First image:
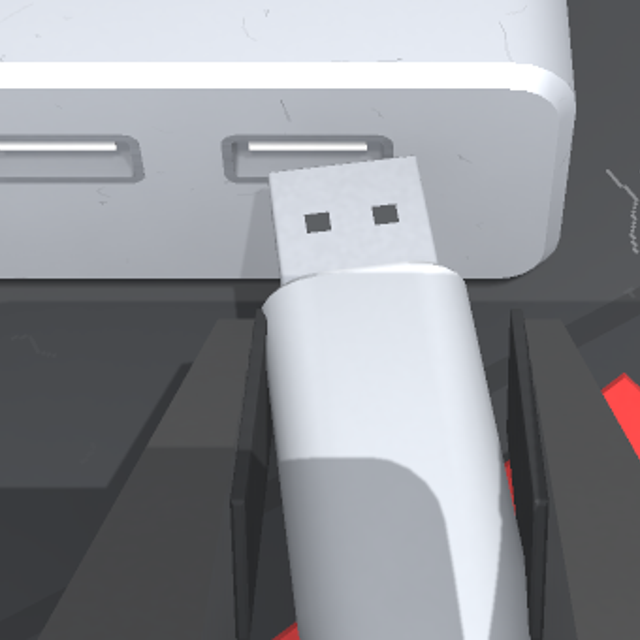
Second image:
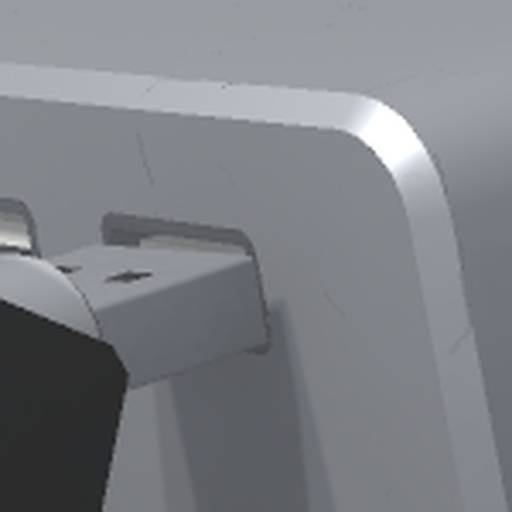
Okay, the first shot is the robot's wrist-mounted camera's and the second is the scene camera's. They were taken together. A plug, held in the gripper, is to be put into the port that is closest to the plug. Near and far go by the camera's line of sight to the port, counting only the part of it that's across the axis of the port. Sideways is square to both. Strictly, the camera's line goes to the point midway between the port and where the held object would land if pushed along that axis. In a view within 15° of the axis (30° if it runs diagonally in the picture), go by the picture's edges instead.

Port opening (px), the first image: (307, 159)
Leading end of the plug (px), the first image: (342, 179)
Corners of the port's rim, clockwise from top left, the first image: (230, 141), (382, 141), (382, 177), (234, 177)
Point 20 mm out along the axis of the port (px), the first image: (299, 372)
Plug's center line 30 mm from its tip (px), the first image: (399, 515)
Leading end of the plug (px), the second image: (181, 292)
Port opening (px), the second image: (184, 281)
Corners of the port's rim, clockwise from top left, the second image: (109, 227), (245, 246), (263, 339), (126, 316)
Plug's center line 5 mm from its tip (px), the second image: (109, 315)
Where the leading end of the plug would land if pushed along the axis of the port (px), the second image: (216, 282)
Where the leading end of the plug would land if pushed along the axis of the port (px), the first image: (343, 157)

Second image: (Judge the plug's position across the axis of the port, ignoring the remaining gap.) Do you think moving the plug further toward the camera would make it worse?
Yes

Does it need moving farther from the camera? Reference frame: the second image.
Yes.

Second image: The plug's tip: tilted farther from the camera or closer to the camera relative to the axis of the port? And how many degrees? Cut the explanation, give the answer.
Farther, 9 degrees

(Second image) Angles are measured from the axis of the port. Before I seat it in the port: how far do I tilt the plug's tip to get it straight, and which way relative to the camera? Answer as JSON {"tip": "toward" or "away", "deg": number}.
{"tip": "toward", "deg": 9}

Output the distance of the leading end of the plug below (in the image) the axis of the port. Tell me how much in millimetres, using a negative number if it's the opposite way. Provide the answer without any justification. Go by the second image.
+0.5
